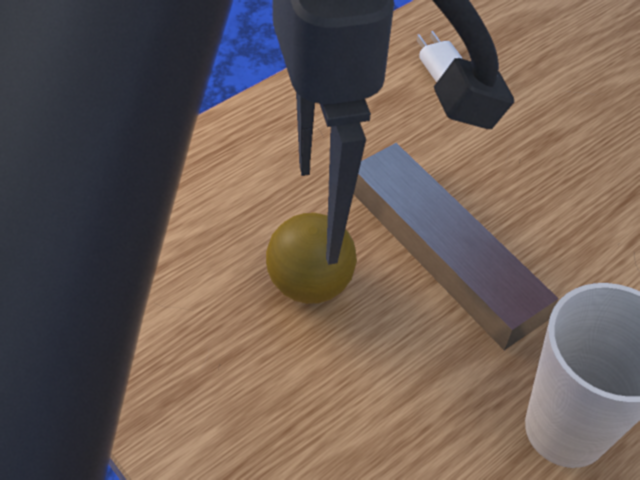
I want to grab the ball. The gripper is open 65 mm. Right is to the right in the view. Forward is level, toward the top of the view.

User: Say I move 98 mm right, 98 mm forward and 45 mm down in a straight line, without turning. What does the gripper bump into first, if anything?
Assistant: Nothing
